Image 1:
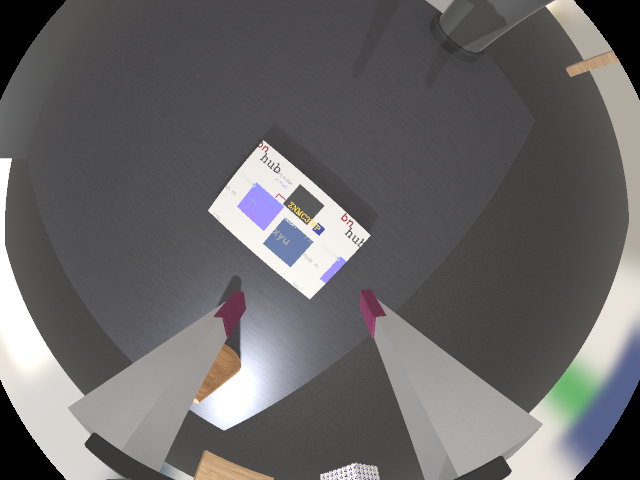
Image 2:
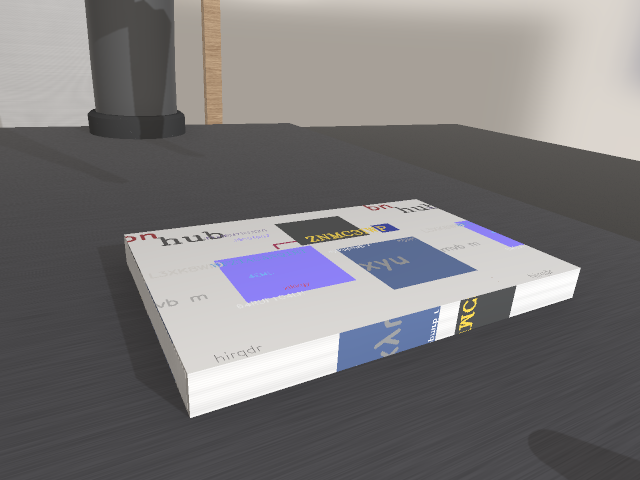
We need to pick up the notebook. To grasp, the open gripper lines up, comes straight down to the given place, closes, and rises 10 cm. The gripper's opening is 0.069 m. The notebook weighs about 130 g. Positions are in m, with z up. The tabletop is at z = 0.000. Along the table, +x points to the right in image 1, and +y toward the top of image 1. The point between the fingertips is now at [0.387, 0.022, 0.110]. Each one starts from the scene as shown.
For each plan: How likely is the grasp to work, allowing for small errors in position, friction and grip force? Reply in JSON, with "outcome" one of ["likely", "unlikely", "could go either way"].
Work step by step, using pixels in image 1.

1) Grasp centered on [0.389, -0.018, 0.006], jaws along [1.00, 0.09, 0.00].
Open fingertips: [279, 293] and [341, 288]
Their height above the table: 0.006 m
Way in: clear.
The fingers overlap it by 0.007 m from their tips.
They meet a corner or a slope.
That's too steep for friction to hold.
Answer: {"outcome": "unlikely"}

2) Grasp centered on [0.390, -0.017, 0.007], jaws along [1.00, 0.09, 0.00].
Open fingertips: [279, 293] and [342, 288]
Their height above the table: 0.007 m
Way in: clear.
The fingers overlap it by 0.006 m from their tips.
They meet a corner or a slope.
That's too steep for friction to hold.
Answer: {"outcome": "unlikely"}
